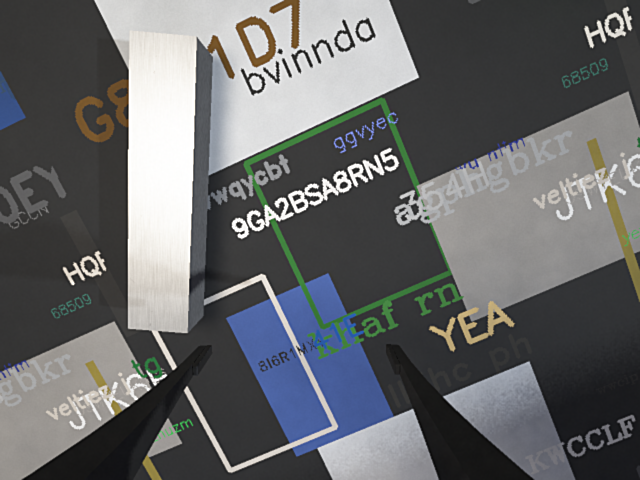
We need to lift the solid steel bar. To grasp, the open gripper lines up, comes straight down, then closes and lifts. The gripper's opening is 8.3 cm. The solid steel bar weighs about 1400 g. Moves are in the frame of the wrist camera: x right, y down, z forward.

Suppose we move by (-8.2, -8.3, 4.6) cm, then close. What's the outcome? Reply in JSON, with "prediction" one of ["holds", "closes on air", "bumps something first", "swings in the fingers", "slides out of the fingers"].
{"prediction": "holds"}

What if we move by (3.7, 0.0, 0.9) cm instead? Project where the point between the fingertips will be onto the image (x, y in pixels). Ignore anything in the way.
(373, 343)

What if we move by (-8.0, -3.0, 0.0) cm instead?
(131, 285)

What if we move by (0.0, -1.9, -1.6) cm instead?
(296, 315)

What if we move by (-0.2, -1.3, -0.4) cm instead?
(294, 323)

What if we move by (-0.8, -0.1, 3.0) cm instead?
(287, 331)

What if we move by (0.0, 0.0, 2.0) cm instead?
(301, 337)

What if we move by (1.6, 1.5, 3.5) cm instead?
(331, 356)

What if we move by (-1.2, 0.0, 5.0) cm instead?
(284, 323)
